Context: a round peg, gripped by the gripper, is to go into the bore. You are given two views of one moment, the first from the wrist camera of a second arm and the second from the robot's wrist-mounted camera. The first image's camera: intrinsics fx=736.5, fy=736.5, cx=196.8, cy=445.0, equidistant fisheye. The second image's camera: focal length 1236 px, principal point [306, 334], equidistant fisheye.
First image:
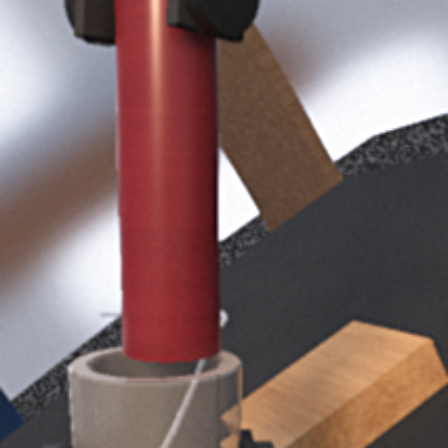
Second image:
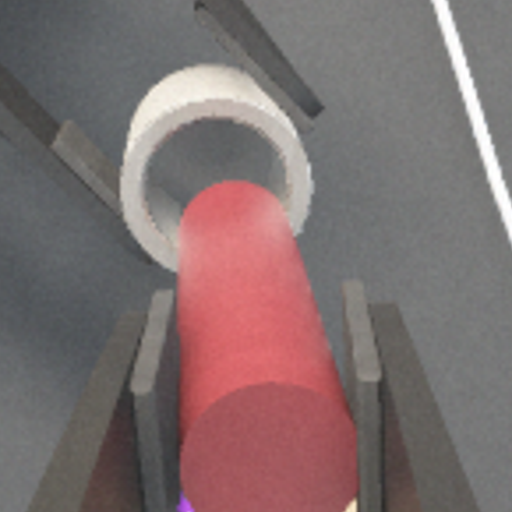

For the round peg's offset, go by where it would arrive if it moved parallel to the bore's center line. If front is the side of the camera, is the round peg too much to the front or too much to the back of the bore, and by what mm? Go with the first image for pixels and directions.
Too much to the back, 7 mm.
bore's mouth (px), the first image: [154, 361]
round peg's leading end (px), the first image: [171, 351]
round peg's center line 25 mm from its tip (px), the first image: [168, 206]
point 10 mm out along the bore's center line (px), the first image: [153, 301]
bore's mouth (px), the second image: [216, 190]
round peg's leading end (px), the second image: [234, 236]
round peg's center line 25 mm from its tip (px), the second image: [243, 289]
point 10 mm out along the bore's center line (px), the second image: [218, 208]
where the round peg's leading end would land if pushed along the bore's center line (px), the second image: [234, 236]
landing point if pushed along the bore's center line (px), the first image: [171, 352]
